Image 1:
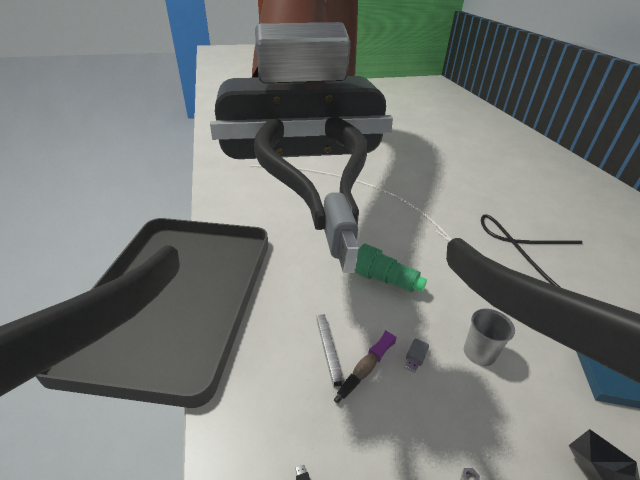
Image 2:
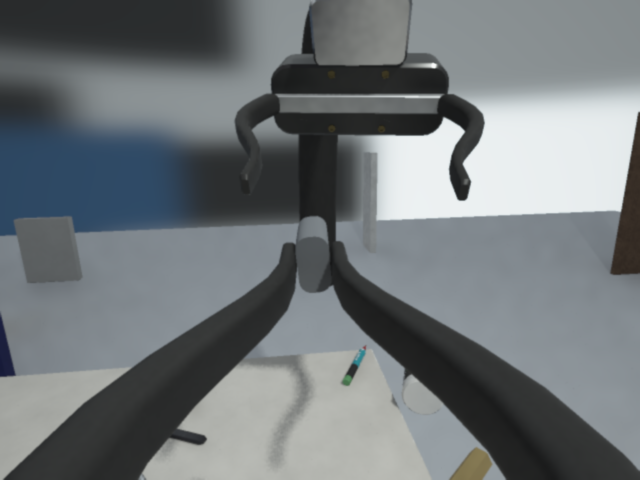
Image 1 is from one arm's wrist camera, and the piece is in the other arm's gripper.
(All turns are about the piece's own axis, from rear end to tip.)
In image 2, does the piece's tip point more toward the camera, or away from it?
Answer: Away

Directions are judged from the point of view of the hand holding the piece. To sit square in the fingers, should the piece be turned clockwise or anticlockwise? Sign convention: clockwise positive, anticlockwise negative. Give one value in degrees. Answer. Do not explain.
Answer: 4

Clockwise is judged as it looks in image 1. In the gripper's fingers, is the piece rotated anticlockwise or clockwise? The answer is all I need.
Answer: Clockwise
